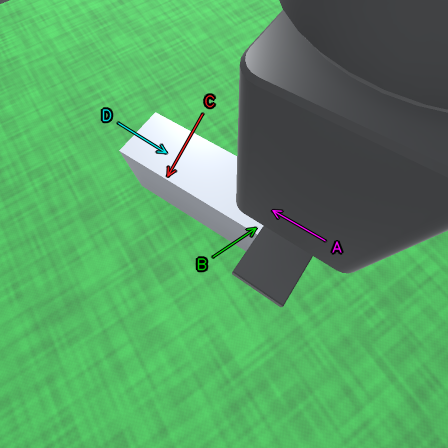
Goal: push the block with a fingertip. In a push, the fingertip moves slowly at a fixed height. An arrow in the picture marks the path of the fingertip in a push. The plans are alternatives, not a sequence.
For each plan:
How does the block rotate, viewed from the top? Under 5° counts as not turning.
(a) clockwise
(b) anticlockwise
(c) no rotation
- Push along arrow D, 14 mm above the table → c
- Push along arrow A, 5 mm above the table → c
